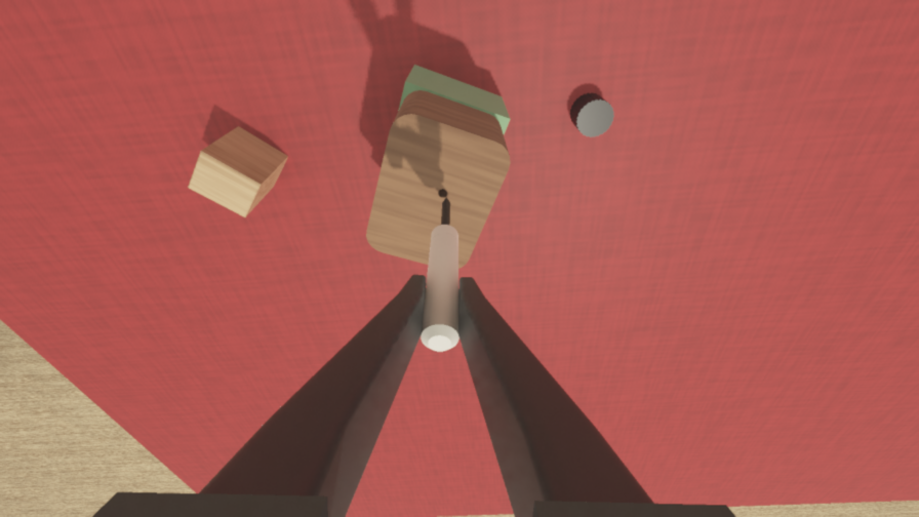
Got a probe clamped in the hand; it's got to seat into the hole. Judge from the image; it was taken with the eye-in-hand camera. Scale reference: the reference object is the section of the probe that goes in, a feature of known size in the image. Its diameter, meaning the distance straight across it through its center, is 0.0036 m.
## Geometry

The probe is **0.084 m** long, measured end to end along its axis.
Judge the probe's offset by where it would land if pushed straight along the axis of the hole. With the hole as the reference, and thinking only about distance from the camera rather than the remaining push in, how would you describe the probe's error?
Further from the camera than the target

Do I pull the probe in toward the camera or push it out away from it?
Pull it in toward the camera, 2.0 mm.

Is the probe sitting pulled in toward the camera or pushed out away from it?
Pushed out away from the camera, 2.0 mm.

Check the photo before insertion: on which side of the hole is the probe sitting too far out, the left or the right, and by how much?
The right, 1.8 mm
